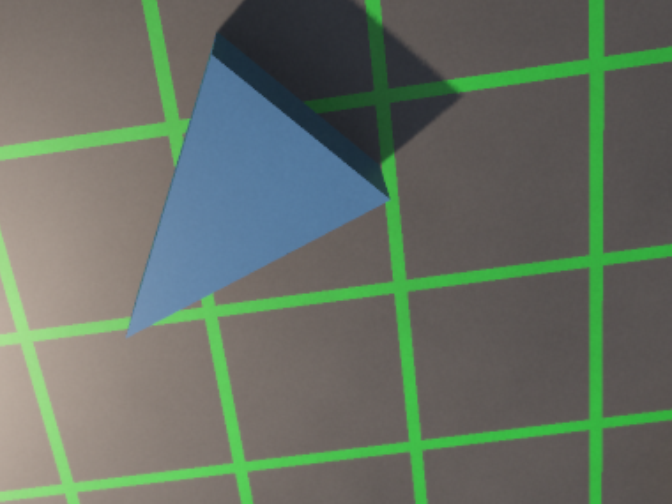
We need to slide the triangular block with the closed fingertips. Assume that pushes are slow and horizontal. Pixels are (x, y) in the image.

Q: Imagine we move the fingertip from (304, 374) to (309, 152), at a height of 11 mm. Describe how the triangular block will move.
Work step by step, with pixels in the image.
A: In the image, it goes mostly up.
The center of mass is at (241, 185).
The push's line passes right of the center of mass.
Pushing up, right of the center of mass, turns it counterclockwise.
Answer: It slides, and turns counterclockwise by about 30° (seen from above).
